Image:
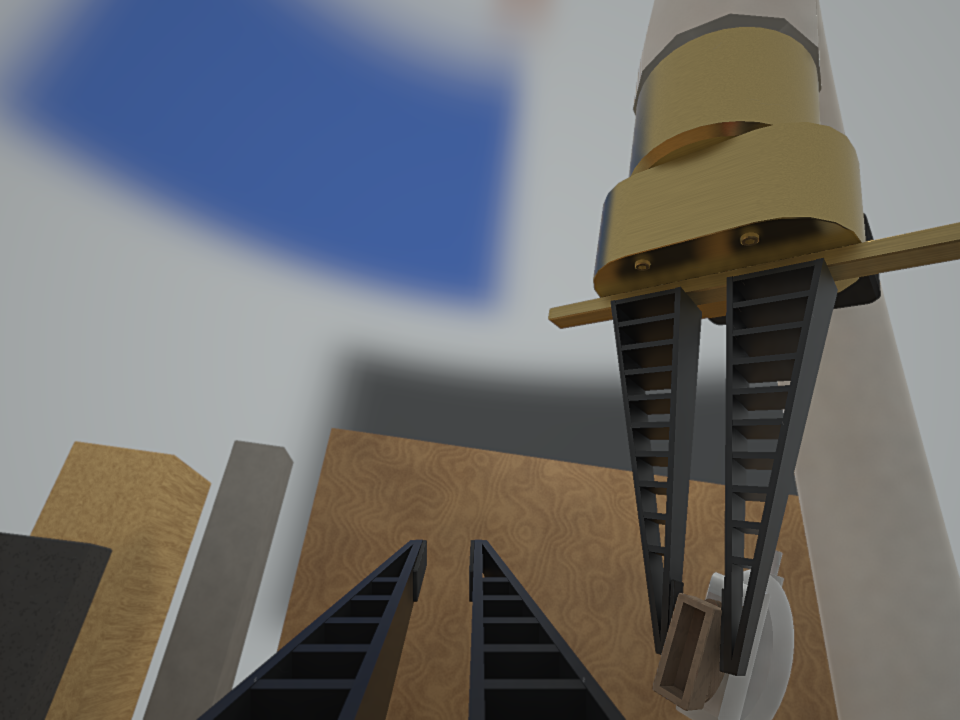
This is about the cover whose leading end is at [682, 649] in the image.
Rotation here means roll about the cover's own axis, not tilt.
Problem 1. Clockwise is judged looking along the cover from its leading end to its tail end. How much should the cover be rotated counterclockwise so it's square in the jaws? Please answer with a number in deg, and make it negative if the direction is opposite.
13

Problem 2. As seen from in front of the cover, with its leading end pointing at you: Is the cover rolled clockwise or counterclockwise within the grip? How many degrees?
Clockwise, 13°
